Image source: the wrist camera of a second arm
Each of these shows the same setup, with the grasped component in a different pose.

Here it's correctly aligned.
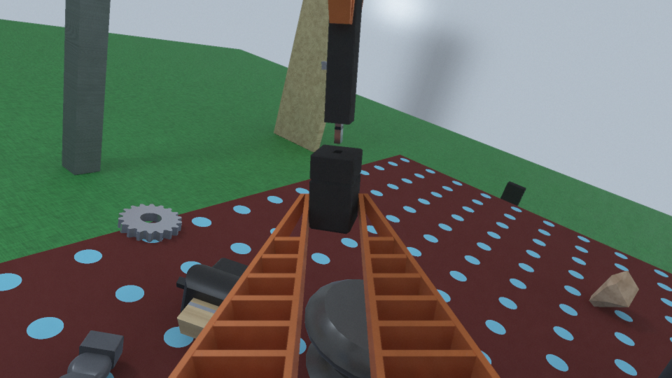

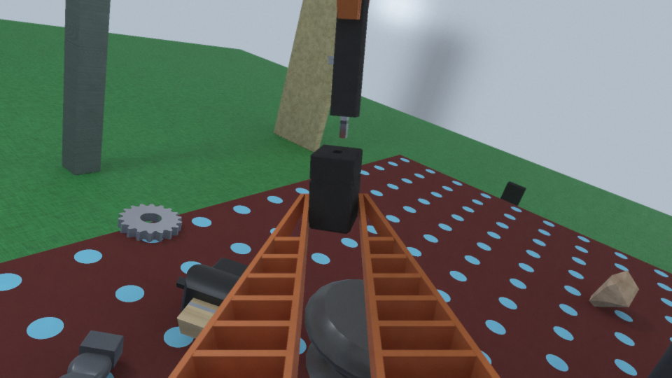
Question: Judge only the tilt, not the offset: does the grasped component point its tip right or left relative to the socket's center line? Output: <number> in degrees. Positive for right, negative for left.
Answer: -0.8
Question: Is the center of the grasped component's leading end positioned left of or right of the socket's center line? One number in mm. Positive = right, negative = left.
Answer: +2
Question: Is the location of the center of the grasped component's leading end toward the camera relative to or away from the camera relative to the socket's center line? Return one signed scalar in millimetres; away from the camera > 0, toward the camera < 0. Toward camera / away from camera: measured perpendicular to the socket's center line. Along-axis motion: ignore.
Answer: 0
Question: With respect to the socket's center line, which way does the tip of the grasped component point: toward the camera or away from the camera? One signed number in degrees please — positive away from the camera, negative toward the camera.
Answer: -6.6
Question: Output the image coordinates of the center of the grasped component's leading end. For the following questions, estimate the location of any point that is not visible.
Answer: (343, 137)
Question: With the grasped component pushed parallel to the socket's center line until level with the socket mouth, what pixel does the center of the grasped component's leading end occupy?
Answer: (342, 151)
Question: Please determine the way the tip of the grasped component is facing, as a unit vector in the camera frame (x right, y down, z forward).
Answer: [-0.07, 0.97, 0.23]

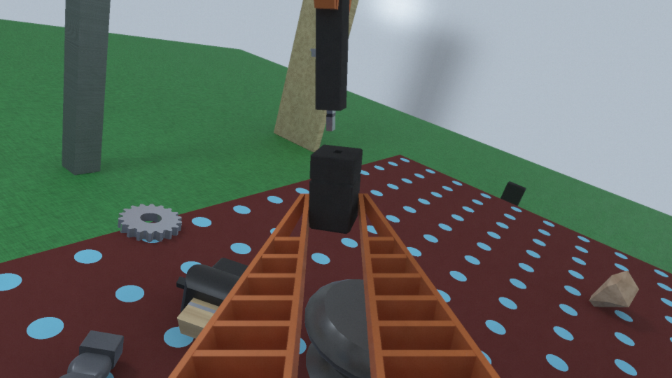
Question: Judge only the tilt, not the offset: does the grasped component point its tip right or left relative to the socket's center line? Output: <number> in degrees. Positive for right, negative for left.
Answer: +1.9
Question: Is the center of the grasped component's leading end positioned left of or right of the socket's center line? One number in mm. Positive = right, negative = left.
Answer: -3
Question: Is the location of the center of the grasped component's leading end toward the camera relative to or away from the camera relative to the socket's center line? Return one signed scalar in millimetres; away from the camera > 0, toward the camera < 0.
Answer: +1
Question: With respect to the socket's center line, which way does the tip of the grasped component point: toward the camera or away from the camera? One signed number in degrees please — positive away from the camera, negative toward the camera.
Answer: -0.5
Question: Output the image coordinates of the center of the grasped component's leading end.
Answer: (330, 130)
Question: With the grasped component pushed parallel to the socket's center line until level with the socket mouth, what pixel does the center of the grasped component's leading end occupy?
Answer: (329, 150)
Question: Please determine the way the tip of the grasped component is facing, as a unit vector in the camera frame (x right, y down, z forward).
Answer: [-0.02, 0.94, 0.33]

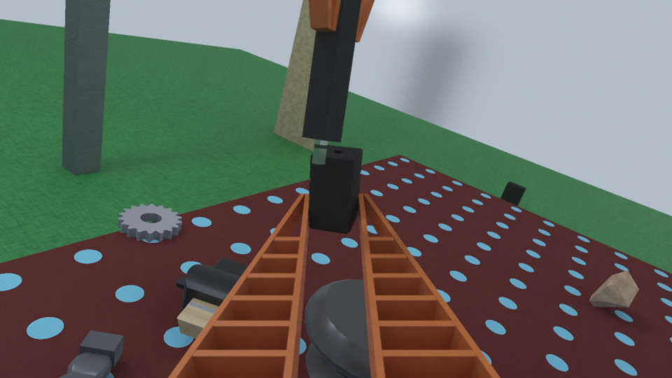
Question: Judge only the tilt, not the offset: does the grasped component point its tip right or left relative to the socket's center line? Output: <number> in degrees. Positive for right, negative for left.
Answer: -5.2
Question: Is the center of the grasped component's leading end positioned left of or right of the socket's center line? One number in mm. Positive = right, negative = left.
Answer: -6
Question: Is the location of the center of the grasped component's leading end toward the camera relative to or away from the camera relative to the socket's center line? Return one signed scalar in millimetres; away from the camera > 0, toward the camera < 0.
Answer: -18
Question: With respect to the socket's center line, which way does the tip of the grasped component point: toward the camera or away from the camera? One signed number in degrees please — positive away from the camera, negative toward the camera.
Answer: -11.3
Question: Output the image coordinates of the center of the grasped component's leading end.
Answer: (318, 163)
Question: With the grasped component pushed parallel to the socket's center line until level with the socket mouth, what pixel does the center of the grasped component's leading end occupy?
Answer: (318, 165)
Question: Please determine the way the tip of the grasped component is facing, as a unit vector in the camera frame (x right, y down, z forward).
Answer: [-0.14, 0.98, 0.14]

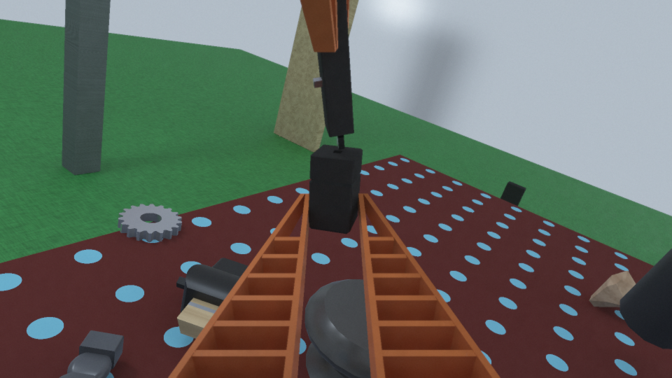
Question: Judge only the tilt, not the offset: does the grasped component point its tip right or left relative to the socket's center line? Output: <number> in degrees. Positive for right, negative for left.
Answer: +7.0
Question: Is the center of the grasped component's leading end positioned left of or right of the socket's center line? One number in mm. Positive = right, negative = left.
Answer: +1
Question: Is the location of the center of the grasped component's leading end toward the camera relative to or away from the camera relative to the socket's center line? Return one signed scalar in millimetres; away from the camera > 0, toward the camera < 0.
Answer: +4
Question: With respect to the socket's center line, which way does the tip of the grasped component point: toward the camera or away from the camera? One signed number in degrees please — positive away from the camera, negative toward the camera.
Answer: +20.1
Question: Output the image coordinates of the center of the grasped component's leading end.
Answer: (340, 146)
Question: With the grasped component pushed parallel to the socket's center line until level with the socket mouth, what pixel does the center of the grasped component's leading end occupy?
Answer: (340, 148)
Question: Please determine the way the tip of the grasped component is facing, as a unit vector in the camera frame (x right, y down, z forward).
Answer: [0.08, 0.77, 0.64]

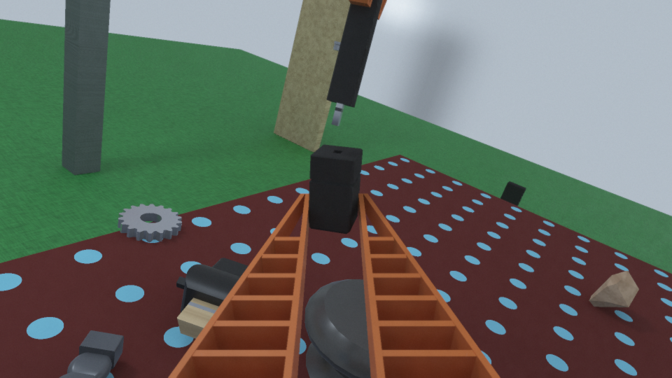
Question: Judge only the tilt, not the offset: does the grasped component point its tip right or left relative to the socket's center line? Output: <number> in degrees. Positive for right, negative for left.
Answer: -11.3
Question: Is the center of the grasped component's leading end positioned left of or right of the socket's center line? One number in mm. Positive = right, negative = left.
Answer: -1
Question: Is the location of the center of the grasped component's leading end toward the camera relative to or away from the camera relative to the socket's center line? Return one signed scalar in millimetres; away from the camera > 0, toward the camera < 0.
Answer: 0
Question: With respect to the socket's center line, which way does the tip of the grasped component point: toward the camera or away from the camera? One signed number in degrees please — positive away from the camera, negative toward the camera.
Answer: -9.4
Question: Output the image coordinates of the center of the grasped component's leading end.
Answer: (335, 125)
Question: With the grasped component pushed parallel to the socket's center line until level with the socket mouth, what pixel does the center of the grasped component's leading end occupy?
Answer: (333, 151)
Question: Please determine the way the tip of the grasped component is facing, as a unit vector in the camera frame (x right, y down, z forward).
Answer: [-0.25, 0.95, 0.18]

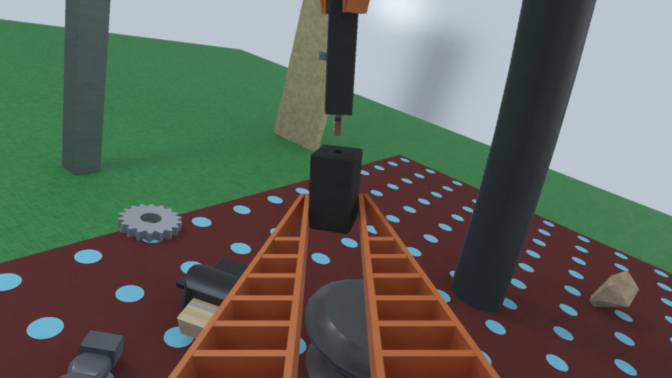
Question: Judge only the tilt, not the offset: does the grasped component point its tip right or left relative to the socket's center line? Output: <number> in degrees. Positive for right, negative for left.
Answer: +0.4
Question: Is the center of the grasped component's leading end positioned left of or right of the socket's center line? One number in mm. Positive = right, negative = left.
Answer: -1
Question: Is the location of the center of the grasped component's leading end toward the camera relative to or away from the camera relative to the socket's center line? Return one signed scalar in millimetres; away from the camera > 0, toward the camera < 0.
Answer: -1
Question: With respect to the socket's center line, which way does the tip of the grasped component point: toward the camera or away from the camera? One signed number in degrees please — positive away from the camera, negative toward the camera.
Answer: -0.3
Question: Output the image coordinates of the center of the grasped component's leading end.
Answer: (336, 134)
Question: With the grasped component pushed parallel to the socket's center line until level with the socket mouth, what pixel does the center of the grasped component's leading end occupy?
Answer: (335, 152)
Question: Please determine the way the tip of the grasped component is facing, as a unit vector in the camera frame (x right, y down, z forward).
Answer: [-0.05, 0.94, 0.33]

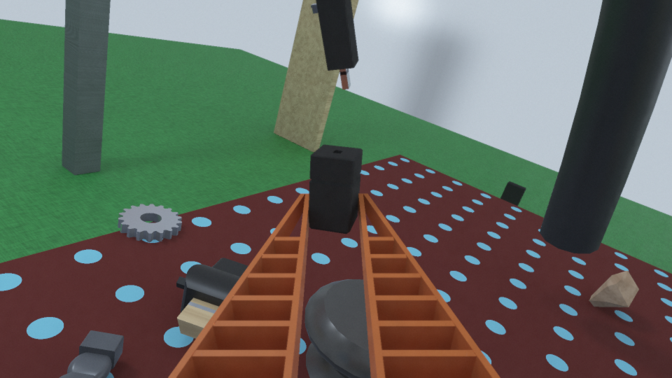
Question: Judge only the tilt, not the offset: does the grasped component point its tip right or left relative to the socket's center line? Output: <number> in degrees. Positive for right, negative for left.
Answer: +11.8
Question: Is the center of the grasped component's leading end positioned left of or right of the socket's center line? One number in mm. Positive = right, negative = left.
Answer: +2
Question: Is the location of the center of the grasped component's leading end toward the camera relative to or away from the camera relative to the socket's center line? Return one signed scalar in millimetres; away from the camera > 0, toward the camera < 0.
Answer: 0
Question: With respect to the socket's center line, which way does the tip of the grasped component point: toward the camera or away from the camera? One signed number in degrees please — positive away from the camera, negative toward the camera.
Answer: +12.1
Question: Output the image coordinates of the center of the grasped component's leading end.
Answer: (346, 87)
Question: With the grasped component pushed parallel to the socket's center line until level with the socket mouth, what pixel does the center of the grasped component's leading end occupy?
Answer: (342, 152)
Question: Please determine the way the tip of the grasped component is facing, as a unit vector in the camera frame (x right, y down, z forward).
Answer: [0.16, 0.84, 0.52]
